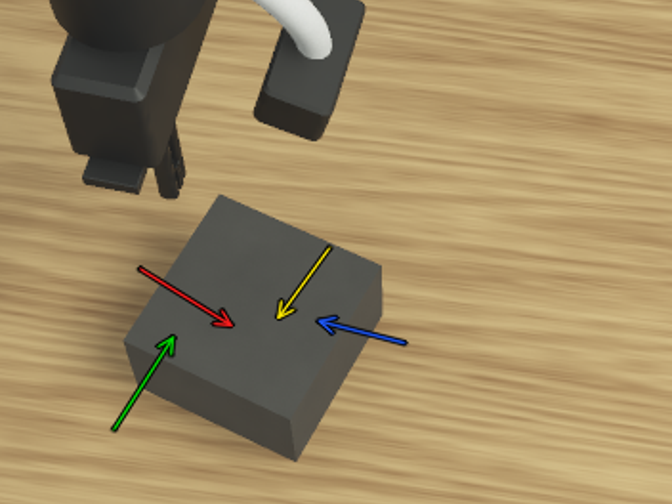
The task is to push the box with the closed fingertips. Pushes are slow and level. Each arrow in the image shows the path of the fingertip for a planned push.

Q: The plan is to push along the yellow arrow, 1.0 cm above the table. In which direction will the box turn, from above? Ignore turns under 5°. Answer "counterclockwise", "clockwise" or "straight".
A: straight
